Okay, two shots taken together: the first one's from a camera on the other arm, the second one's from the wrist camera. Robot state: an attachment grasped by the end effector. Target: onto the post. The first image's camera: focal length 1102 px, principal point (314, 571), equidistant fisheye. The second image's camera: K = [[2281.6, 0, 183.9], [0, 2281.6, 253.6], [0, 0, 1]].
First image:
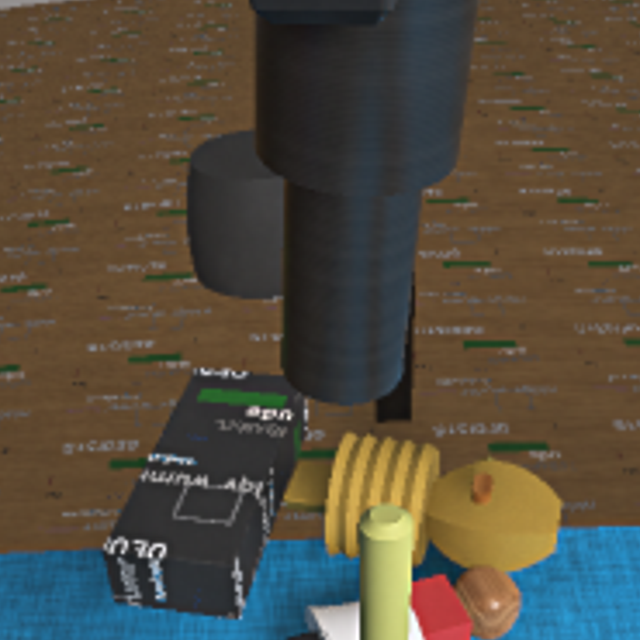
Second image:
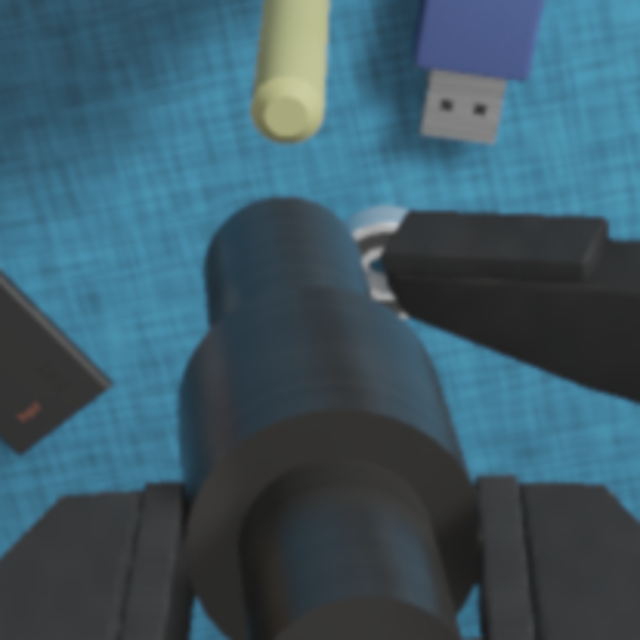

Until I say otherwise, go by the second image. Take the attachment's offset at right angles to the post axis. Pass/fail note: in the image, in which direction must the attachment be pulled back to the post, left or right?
Left

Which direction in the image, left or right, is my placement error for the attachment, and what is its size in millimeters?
Right, 0.6 mm

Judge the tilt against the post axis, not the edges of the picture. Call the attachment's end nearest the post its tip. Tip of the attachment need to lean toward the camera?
Yes

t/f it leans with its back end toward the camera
true

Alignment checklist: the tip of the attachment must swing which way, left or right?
right

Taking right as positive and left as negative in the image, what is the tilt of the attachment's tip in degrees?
-6°

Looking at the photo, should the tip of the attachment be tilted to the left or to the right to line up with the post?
To the right.

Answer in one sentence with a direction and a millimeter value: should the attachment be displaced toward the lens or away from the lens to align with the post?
It should be displaced 4.4 mm toward the lens.

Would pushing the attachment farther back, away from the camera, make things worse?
Yes

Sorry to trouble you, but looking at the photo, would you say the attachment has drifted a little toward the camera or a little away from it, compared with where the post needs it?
away
